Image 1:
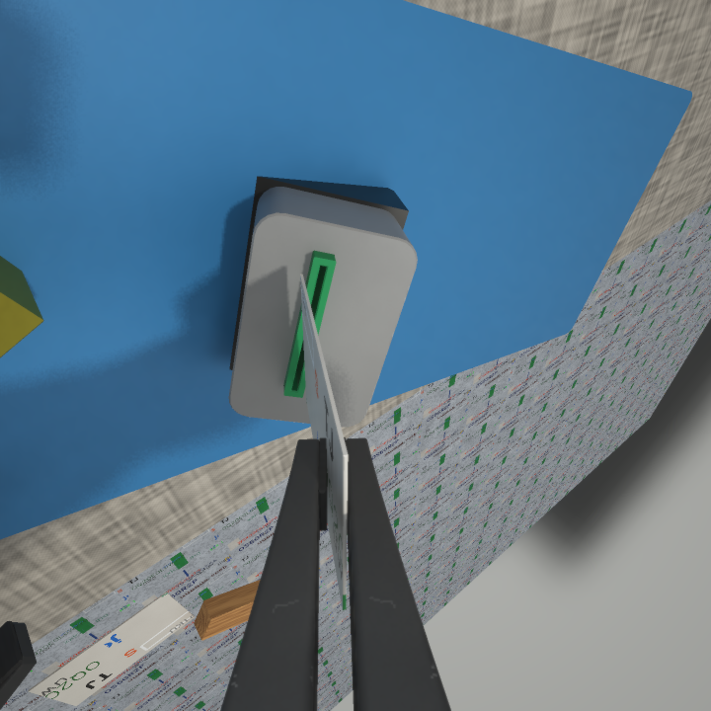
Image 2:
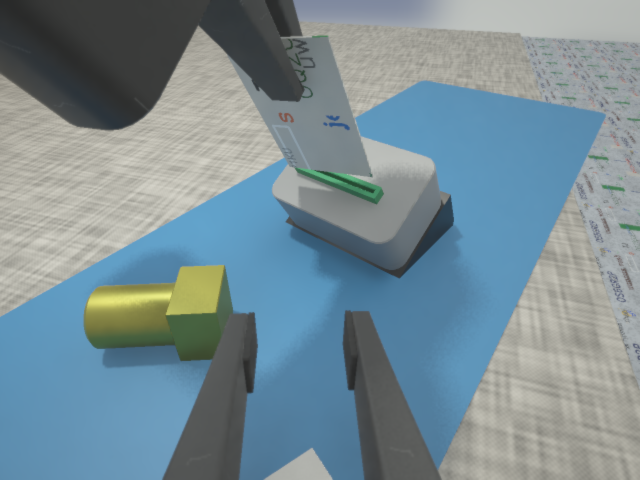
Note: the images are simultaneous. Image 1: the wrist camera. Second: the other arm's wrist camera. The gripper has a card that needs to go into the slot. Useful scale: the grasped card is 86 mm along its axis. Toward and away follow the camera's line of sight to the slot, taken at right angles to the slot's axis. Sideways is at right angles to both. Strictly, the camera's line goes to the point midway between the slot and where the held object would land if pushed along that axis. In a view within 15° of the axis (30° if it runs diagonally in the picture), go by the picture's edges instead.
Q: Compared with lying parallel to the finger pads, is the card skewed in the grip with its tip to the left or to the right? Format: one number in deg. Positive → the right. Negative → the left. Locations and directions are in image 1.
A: -8

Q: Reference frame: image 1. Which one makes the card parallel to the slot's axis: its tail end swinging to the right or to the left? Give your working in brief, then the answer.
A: Tip at (304, 342)
50 mm back along its center line: (323, 433)
If it were straight, that would be at (311, 434)
The difference has a component of 11.8 px to the right
At about 3.56 px/mm, that's 11.8 / 3.56 = 3.3 mm
Its tail end leans asin(3.3 / 50) = 4° that way, so its tip points to the left
Final answer: Left

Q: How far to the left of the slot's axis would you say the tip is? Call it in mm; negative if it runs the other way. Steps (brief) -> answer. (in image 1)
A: Tip at (304, 342), slot at (307, 333)
Gap along the axis ≈ 6.8 mm
Pushed straight in, it lands at (304, 332)
Its miss has a component of 3.8 px to the left
Scale that way ≈ 2.65 px/mm
Offset = 3.8 / 2.65 = 1.4 mm
Final answer: +1.4

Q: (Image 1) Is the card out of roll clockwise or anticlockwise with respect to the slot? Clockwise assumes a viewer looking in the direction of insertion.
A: Anticlockwise

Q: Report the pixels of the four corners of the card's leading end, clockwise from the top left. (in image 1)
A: (300, 277), (302, 277), (308, 396), (306, 397)

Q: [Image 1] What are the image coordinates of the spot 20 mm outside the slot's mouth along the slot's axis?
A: (310, 362)

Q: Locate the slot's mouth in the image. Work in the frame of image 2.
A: (334, 176)

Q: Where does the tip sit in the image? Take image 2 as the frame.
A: (329, 171)

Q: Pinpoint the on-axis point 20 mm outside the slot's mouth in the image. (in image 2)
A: (323, 155)

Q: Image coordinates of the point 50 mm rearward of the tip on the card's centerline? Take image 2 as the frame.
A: (299, 105)

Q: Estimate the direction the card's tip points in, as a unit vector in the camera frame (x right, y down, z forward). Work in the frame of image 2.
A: [0.30, 0.50, 0.81]

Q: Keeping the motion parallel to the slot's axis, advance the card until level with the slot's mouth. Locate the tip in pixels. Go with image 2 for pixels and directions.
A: (333, 178)
